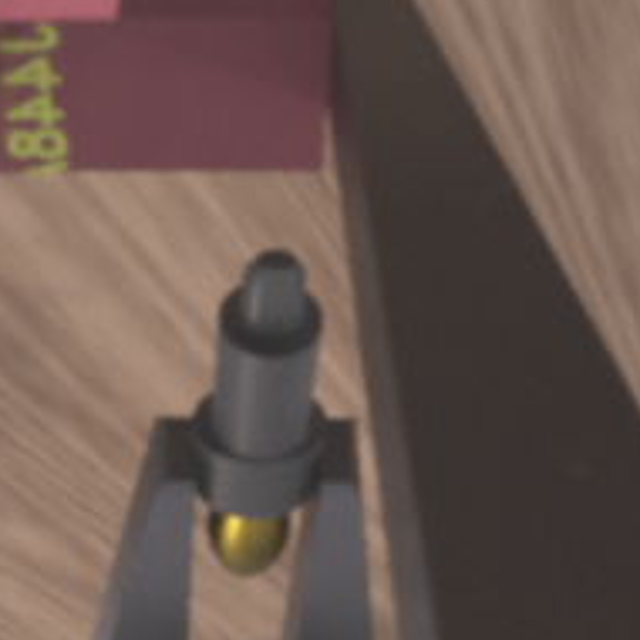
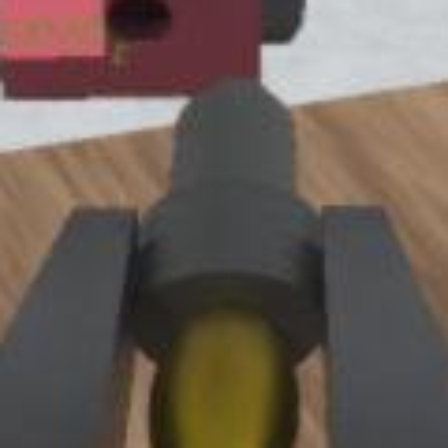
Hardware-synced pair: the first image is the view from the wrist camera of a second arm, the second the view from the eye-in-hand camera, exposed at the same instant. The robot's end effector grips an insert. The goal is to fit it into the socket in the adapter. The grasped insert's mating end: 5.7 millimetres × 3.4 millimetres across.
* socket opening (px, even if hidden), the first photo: (168, 112)

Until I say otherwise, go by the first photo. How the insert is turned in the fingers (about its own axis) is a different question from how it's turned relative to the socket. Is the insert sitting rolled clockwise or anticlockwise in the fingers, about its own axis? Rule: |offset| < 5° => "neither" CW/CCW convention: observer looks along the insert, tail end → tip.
neither
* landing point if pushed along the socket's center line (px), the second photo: (234, 38)

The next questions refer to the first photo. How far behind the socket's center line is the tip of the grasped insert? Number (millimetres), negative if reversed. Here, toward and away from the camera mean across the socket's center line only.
+2.1

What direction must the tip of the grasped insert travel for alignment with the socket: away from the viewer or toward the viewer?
toward
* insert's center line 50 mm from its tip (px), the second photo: (225, 383)
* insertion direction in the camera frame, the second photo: [-0.01, -0.34, 0.94]
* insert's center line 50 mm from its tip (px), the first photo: (250, 512)

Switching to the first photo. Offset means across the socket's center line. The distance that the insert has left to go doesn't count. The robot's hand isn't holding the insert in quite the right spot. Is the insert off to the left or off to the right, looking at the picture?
It's off to the right.

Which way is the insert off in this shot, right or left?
It's off to the right.
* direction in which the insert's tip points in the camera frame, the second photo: [0.01, -0.46, 0.89]
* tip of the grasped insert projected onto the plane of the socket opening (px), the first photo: (283, 95)
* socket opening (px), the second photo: (138, 20)
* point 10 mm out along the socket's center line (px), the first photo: (170, 198)
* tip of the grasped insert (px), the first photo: (276, 259)
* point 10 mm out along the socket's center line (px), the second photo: (134, 43)
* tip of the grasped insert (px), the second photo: (237, 88)

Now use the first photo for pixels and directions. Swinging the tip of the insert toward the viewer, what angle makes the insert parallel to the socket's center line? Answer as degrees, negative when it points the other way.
-7

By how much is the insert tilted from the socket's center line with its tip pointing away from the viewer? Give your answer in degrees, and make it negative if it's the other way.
-7

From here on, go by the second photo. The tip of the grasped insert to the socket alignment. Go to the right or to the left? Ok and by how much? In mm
left, 9.2 mm

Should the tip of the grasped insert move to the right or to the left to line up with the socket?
left
